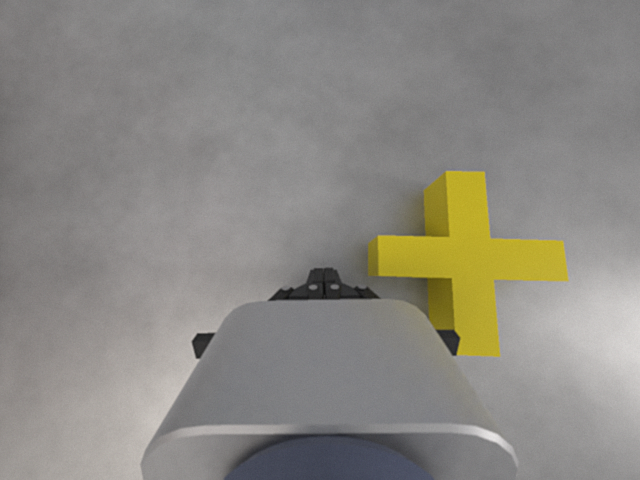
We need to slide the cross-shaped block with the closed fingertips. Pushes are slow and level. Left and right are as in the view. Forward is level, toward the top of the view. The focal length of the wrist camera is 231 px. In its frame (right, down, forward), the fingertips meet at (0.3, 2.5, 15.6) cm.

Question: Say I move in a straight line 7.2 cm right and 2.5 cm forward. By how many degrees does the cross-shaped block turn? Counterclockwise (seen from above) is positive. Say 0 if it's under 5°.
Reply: -21
